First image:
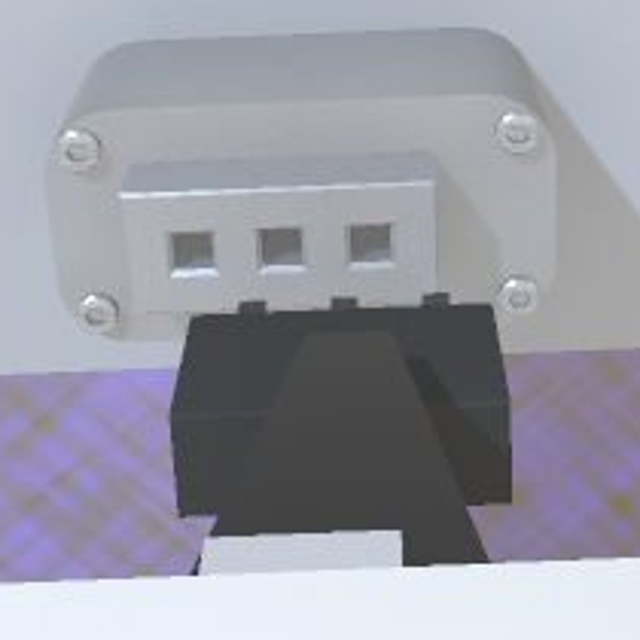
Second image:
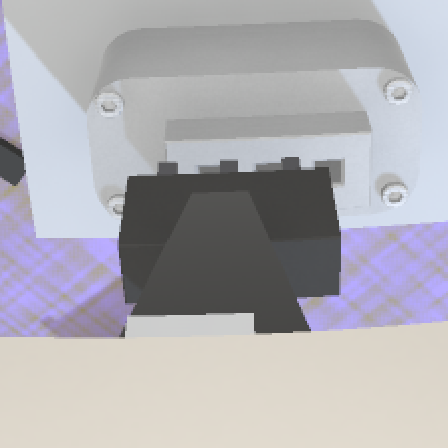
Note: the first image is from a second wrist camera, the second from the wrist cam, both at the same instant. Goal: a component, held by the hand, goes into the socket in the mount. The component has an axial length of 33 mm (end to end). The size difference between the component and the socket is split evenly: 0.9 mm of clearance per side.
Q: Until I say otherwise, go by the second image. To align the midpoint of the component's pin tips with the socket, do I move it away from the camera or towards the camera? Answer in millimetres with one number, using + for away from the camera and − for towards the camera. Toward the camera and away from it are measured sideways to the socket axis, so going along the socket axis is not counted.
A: +6.0
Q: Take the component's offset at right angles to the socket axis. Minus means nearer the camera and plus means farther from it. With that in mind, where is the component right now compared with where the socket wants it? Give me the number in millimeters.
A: -6.0 mm
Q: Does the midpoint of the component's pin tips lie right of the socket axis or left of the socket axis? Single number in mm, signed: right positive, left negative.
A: -8.2
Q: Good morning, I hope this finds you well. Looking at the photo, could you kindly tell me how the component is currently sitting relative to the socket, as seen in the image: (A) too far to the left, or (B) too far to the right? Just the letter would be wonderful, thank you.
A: A
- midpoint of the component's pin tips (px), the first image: [344, 309]
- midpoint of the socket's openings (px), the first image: [281, 250]
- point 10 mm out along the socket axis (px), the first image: [277, 288]
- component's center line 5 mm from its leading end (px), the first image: [344, 328]
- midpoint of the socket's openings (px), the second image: [270, 176]
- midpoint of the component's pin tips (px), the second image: [229, 168]
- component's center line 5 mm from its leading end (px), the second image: [229, 181]
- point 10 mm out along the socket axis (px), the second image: [272, 202]
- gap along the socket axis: 5.7 mm
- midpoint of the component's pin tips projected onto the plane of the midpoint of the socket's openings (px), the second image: [228, 153]
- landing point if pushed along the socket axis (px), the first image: [344, 286]
